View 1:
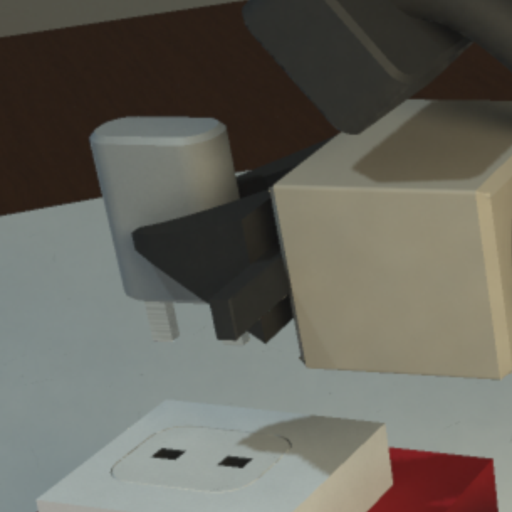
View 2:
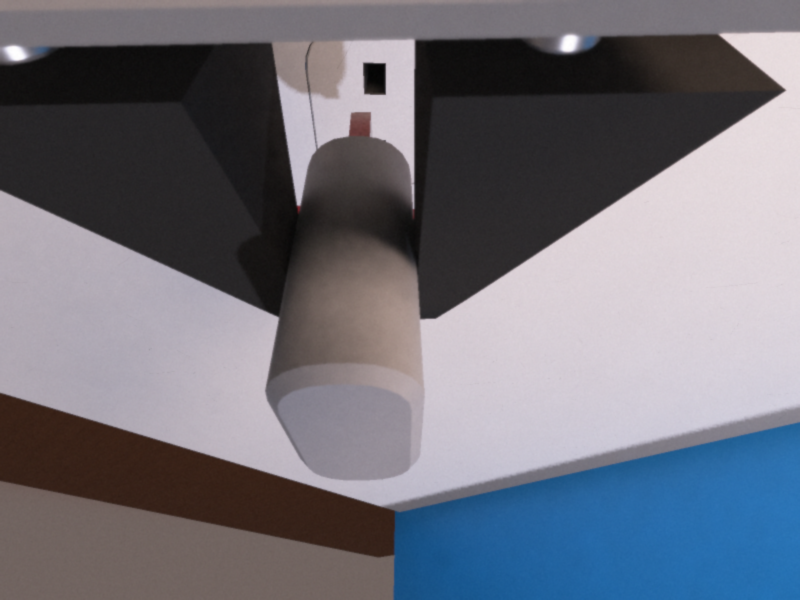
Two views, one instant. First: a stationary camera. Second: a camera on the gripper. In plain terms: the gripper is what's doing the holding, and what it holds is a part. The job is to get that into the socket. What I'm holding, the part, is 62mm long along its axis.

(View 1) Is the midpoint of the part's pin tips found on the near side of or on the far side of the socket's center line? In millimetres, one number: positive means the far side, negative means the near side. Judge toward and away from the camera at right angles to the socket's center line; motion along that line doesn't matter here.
-3.6
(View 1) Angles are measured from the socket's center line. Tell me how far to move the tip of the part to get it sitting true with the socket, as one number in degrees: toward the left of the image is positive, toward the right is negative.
2°
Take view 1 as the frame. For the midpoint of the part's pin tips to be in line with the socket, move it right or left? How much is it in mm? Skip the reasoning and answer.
5.5 mm left
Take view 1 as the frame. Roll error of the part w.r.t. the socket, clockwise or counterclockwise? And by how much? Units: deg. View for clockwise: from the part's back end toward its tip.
2° counterclockwise
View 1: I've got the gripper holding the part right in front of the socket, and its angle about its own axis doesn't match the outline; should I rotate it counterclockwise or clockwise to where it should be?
Rotate it 2° clockwise.
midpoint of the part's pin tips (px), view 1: [201, 341]
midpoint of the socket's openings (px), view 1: [201, 457]
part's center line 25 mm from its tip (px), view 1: [184, 257]
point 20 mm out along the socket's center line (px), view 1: [190, 394]
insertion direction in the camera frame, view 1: [0.06, 0.90, 0.44]
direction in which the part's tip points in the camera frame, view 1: [0.09, 0.88, 0.46]
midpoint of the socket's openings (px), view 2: [375, 118]
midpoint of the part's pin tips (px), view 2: [366, 171]
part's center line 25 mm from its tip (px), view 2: [362, 250]
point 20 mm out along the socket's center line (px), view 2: [371, 156]
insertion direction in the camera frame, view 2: [0.01, -0.77, 0.64]
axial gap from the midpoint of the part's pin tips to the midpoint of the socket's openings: 36.7 mm
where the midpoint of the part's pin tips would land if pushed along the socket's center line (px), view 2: [374, 95]
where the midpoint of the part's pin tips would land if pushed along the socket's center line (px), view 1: [221, 460]
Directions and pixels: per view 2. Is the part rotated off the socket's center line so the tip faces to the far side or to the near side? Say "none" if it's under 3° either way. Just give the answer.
none
